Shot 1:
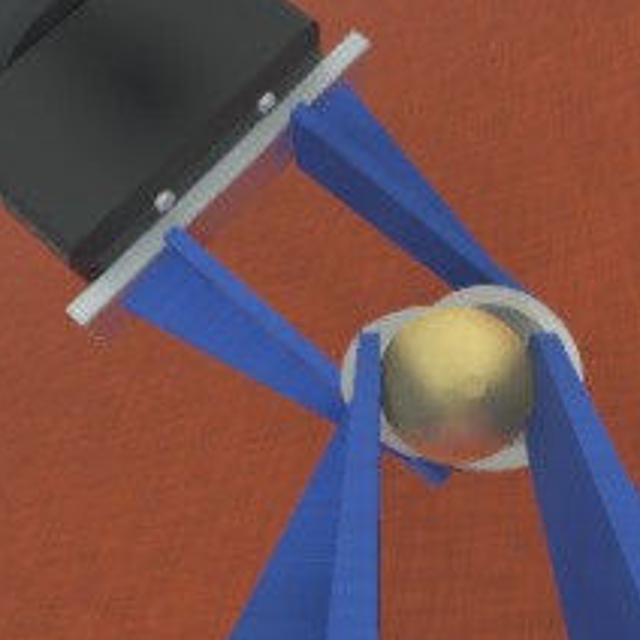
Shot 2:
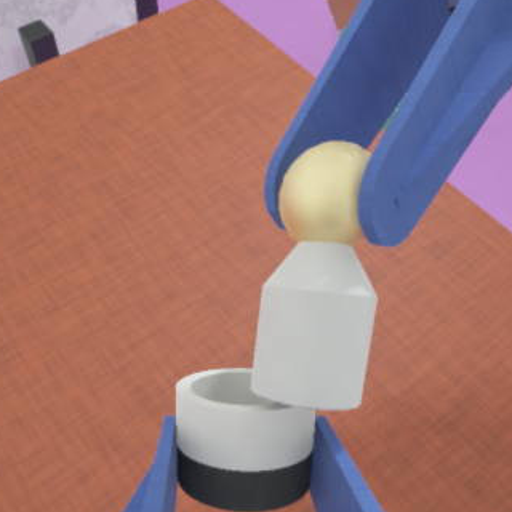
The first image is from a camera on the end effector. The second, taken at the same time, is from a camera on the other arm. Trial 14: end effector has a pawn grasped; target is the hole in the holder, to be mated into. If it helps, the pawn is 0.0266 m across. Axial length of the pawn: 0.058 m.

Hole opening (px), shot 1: (493,374)
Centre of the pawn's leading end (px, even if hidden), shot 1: (405,378)
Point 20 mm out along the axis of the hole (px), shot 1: (520,362)
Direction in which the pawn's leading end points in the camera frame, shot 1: [-0.10, 0.16, 0.98]
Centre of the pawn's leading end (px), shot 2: (304,396)
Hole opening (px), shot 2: (245,386)
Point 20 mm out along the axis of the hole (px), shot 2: (247,314)
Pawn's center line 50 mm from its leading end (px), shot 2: (333,183)
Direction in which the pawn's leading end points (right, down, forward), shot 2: [-0.10, 0.98, 0.17]
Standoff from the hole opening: 1.8 mm
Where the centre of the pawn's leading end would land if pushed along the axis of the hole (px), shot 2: (303,403)
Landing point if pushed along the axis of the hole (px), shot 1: (404,379)

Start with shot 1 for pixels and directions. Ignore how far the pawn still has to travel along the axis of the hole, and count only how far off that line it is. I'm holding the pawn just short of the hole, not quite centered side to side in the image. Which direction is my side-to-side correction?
Rightward.

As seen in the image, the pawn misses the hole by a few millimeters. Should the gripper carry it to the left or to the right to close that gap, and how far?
To the right, 18.9 mm

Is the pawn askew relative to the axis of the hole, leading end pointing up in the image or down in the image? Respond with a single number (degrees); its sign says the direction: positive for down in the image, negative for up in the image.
-8

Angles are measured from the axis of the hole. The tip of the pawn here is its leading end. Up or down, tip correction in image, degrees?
Down 8°

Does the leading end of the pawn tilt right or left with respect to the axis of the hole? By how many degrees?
0°

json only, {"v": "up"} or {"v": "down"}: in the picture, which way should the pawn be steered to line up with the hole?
{"v": "up"}

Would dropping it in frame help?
No

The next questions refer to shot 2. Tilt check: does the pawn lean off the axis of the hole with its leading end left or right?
Left

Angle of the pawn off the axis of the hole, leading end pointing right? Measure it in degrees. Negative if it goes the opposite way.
-5

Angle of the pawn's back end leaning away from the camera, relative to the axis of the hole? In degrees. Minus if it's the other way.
6

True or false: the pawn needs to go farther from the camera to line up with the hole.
True

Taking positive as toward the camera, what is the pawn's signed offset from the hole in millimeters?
+11.4 mm
